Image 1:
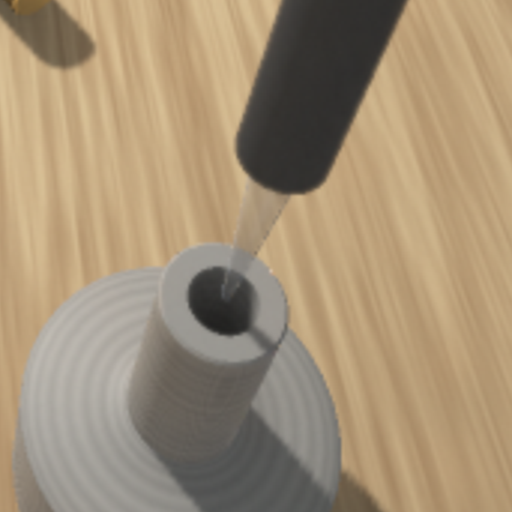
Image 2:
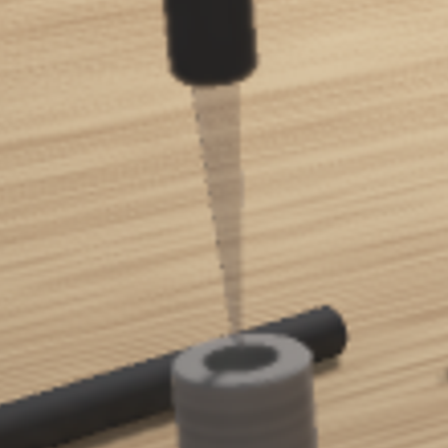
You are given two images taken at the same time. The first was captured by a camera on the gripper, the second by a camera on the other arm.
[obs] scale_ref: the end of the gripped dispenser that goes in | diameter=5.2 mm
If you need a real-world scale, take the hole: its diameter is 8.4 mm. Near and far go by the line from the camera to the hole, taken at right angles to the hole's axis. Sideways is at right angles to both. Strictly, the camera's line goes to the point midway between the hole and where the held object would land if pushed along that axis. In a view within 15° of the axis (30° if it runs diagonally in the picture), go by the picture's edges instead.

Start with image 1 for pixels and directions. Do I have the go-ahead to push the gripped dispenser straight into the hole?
Yes. It's lined up and straight, so push it straight in.
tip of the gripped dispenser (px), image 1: (225, 297)
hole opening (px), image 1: (223, 300)
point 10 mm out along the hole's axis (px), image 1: (239, 260)
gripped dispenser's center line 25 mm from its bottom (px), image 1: (269, 185)
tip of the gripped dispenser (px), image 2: (238, 347)
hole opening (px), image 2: (240, 358)
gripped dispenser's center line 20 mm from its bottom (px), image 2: (223, 171)
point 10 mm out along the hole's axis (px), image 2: (233, 271)
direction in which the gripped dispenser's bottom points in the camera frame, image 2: [0.04, 0.96, 0.26]
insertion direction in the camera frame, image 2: [0.04, 0.96, 0.26]
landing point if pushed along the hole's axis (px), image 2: (239, 358)
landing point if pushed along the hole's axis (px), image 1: (223, 302)
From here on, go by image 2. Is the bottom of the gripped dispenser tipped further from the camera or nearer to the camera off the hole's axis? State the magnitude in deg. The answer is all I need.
0.0°
